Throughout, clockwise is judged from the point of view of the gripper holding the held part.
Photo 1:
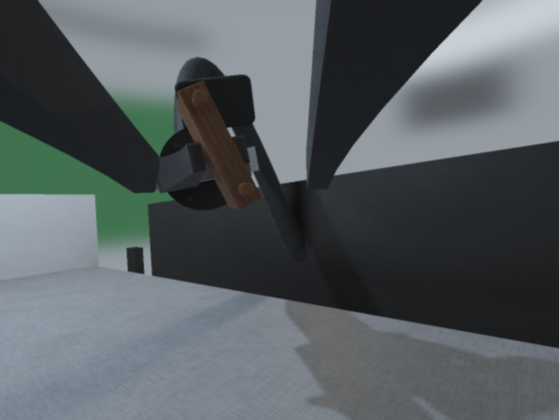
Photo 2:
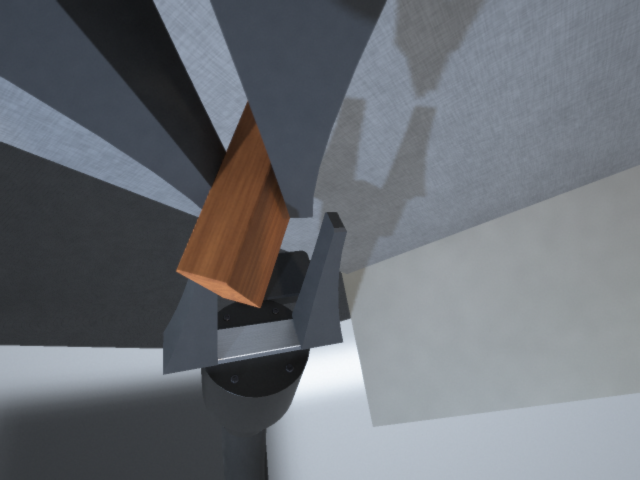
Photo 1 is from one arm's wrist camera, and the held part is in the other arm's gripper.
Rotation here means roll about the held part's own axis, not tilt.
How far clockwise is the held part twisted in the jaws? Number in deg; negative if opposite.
+16
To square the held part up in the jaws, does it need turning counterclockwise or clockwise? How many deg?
16 degrees counterclockwise
